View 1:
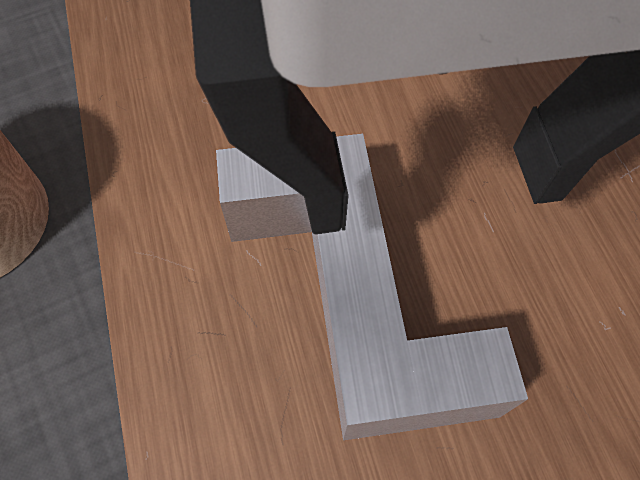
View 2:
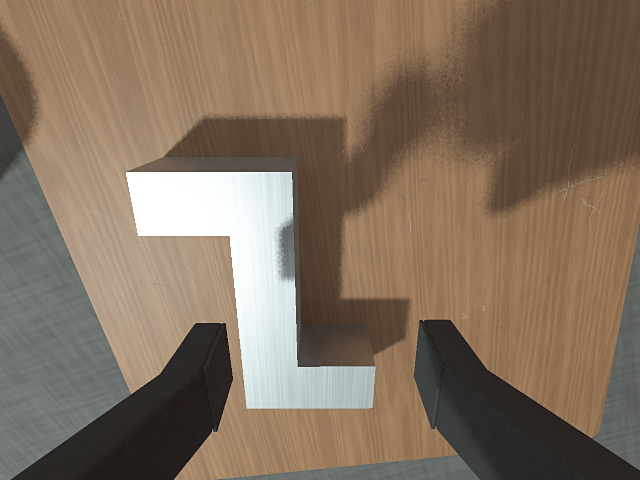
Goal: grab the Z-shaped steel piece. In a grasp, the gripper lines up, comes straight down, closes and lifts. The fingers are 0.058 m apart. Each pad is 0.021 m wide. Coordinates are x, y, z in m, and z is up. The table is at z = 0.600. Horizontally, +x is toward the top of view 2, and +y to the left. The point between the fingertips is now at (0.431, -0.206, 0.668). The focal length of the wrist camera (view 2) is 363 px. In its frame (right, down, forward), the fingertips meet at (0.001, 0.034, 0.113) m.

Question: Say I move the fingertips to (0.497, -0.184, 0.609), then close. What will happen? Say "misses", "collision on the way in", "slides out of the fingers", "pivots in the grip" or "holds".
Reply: misses
